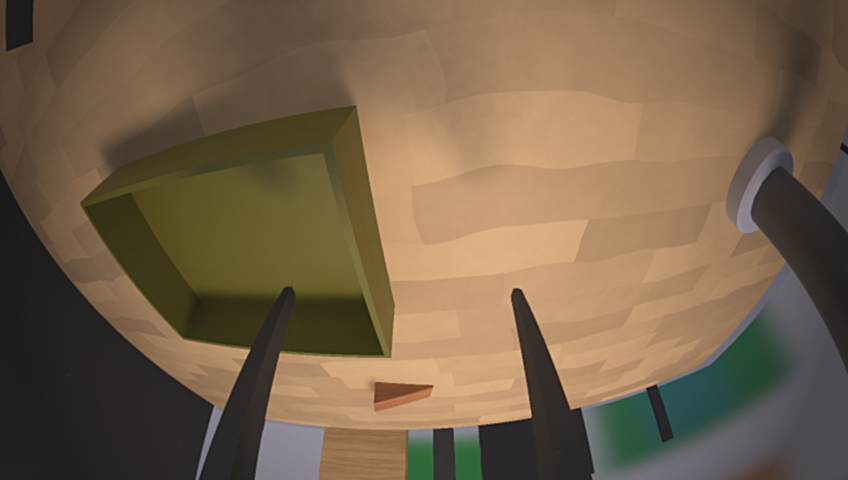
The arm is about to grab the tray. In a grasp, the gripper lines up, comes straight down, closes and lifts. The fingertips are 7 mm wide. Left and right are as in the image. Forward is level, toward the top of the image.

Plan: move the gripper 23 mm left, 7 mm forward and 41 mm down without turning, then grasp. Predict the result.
It's held firmly, and lifts cleanly.

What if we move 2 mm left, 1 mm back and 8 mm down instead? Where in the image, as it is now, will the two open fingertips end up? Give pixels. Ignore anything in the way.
(295, 279) and (504, 281)

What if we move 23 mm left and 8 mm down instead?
(258, 276) and (460, 280)

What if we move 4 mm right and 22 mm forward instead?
(287, 256) and (531, 257)

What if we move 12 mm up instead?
(286, 310) and (517, 313)
